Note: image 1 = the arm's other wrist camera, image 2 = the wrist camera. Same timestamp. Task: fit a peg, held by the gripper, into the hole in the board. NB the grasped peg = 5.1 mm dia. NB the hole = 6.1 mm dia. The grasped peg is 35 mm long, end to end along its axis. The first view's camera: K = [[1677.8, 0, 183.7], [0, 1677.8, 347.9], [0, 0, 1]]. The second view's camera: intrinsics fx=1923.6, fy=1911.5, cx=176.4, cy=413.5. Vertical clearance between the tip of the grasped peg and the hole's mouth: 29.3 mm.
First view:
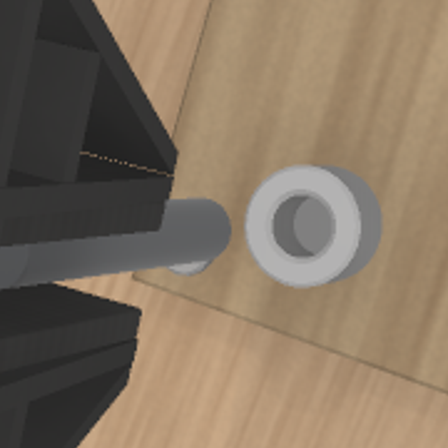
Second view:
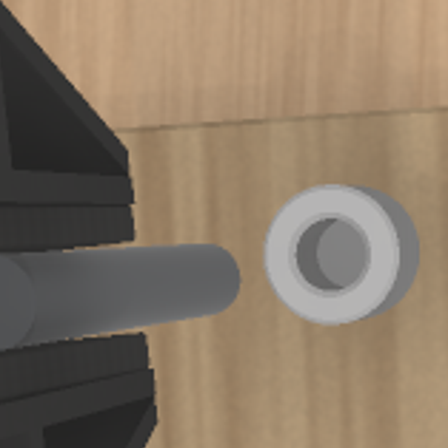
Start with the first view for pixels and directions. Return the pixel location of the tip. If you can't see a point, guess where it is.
(201, 229)

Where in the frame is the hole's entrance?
(300, 226)

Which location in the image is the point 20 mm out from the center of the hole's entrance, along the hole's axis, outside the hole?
(227, 233)

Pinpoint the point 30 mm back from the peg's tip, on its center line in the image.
(28, 245)

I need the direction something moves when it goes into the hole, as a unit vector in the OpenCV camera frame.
[0.37, -0.10, 0.92]

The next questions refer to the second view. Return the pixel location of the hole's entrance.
(329, 255)

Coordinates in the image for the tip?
(205, 279)

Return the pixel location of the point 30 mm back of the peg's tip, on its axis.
(29, 298)

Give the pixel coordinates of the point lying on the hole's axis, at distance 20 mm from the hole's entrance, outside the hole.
(258, 261)

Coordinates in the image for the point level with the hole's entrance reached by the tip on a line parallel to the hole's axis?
(318, 267)

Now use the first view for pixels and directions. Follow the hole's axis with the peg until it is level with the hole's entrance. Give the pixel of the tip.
(312, 220)

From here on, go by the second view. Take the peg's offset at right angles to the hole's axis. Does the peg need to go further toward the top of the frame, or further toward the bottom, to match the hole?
Further toward the top

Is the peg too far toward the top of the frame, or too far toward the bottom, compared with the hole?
Too far toward the bottom

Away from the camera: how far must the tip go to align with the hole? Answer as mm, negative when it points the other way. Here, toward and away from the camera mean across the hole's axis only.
-1.0

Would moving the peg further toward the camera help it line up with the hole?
Yes

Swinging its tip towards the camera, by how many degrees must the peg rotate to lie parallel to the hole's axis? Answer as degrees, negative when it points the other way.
0

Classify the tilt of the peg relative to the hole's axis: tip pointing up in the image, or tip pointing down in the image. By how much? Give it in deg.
0°

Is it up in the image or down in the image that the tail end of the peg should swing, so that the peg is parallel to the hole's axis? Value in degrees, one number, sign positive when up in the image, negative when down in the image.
0

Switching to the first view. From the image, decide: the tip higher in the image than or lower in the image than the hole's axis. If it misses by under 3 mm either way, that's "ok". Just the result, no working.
ok
